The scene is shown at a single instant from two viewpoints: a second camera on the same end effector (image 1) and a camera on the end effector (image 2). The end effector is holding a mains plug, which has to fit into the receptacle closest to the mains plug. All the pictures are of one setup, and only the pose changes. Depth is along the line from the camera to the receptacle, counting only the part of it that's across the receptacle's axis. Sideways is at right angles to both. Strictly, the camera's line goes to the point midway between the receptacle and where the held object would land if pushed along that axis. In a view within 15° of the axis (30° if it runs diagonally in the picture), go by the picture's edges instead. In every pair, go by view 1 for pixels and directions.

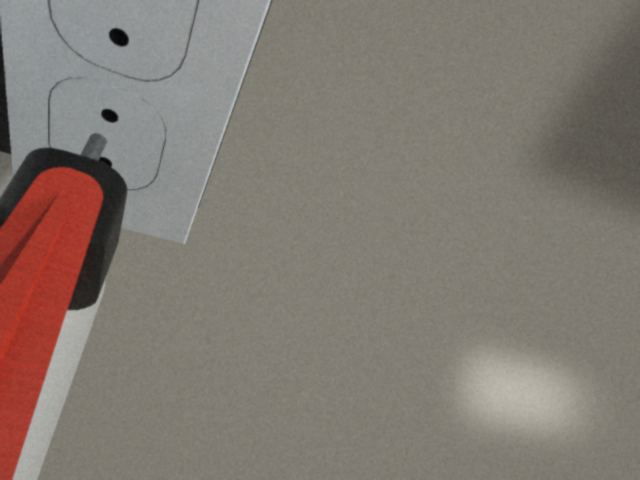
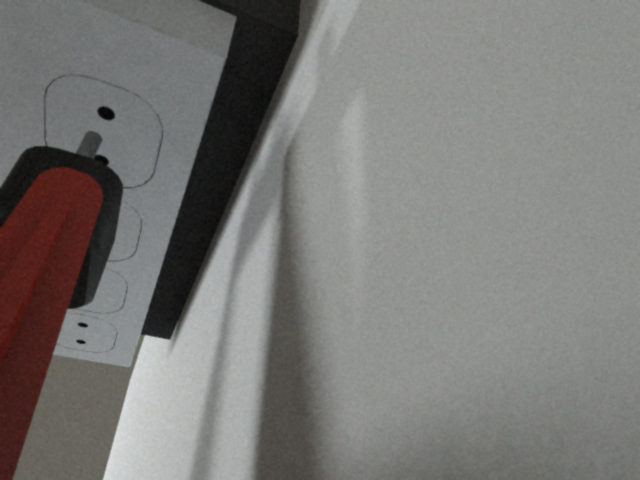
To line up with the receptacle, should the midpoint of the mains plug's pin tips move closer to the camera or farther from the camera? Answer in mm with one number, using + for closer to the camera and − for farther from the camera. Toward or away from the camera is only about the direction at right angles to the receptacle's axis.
-0.1
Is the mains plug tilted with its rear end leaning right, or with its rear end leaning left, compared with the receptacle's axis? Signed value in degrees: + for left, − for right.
0
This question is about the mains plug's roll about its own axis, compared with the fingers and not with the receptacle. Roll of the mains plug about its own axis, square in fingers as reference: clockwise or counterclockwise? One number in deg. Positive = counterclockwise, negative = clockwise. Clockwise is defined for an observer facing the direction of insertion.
7
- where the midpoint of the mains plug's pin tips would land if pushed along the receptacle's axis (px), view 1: (107, 140)

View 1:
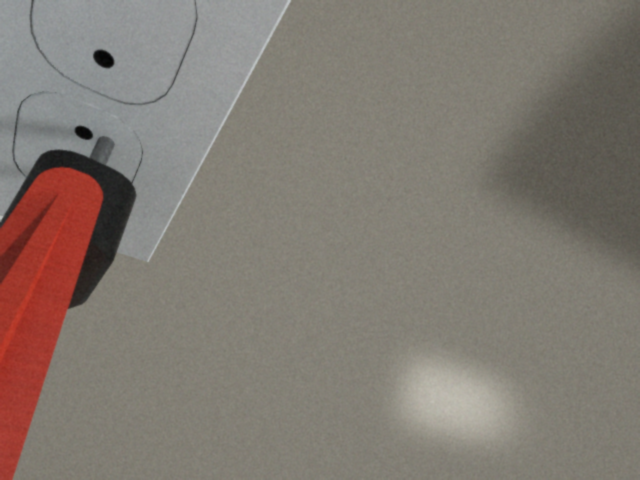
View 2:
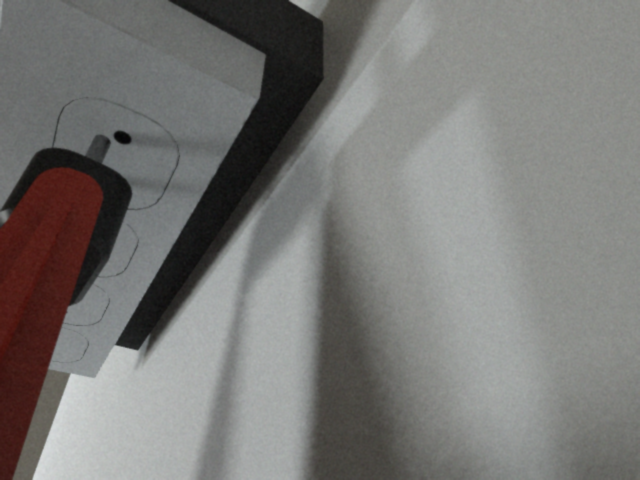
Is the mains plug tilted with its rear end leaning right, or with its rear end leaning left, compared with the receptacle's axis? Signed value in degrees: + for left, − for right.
0
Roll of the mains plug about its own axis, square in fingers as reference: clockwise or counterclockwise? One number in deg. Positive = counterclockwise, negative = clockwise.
-6
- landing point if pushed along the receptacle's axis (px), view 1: (98, 159)

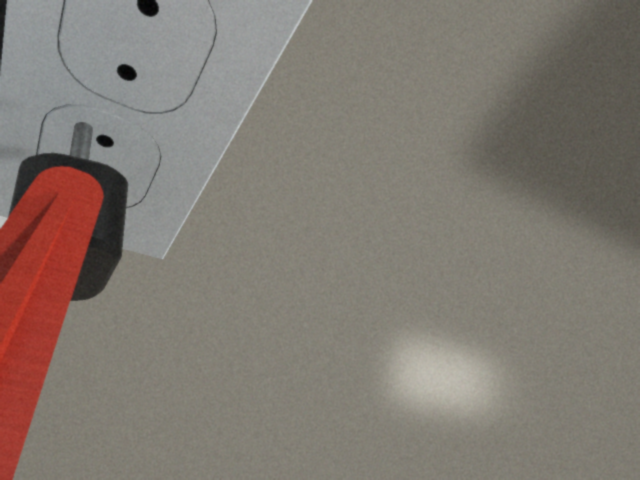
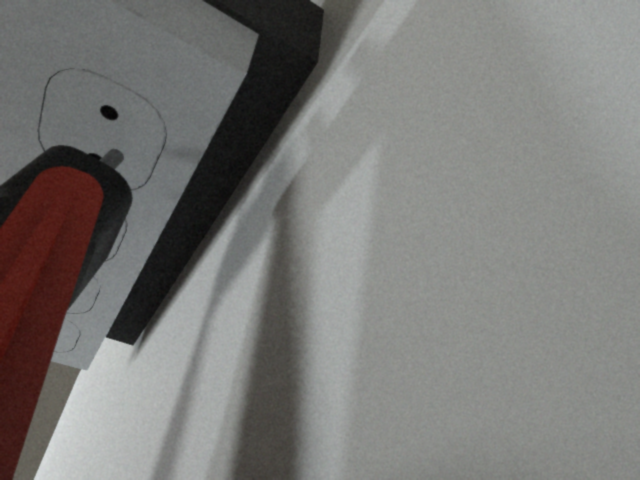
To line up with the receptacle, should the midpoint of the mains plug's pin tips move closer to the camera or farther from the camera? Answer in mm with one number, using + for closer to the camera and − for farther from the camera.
-8.9
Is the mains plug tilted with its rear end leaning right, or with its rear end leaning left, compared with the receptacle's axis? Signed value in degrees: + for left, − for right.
-9
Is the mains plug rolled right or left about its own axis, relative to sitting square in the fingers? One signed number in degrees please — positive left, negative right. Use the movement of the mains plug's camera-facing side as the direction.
1
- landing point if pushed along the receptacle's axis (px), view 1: (83, 134)

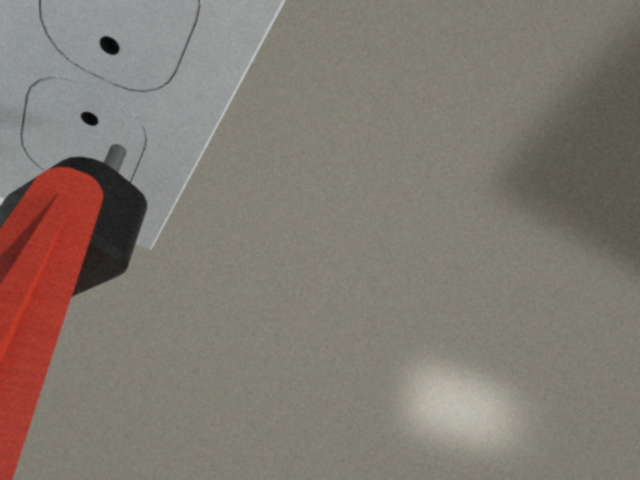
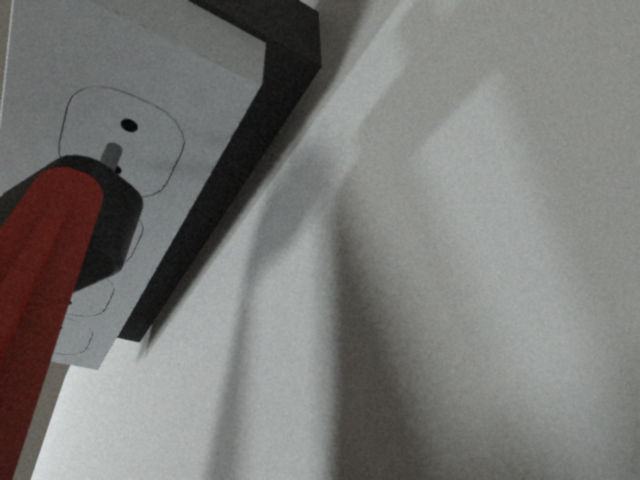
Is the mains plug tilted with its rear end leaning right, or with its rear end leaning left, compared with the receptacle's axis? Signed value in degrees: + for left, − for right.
-1
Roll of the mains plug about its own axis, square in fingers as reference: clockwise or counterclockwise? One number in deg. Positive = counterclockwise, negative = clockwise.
-27
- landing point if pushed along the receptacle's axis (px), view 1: (104, 146)

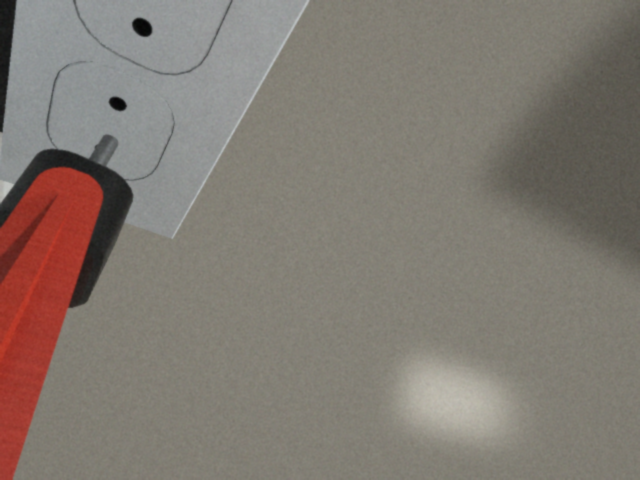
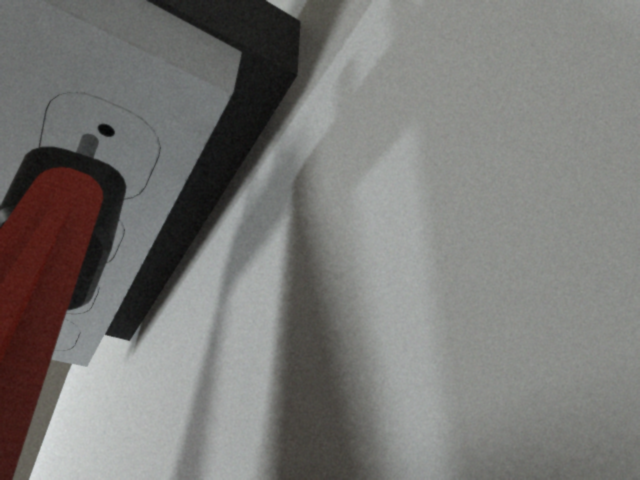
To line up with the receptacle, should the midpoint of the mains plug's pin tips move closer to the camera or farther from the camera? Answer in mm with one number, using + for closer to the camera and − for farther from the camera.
3.3
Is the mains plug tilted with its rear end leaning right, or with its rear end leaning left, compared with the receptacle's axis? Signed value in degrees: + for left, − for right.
4
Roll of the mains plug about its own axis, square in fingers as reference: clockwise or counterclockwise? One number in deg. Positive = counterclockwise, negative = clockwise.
0
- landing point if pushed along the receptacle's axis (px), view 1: (114, 139)

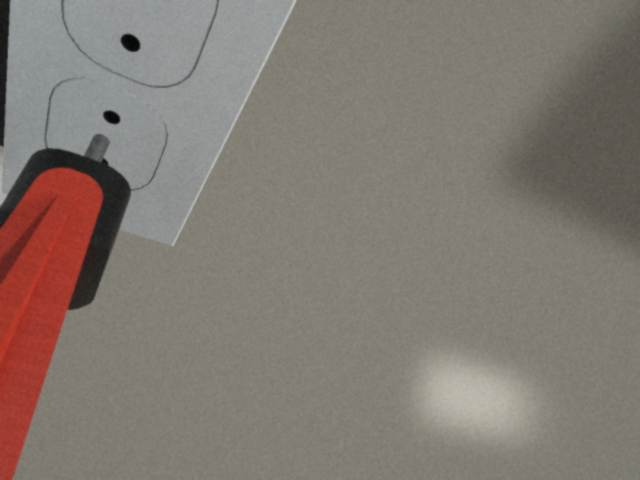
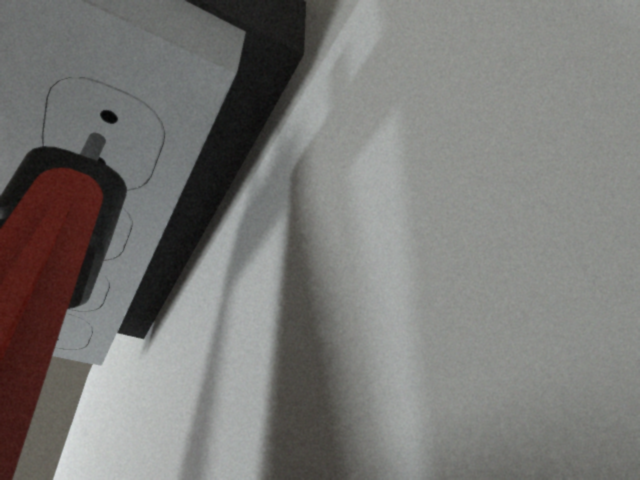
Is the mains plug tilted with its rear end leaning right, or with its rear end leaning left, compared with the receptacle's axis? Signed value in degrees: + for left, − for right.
0
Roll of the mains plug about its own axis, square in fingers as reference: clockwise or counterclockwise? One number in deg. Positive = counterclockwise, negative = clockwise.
2
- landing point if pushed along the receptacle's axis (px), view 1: (106, 141)
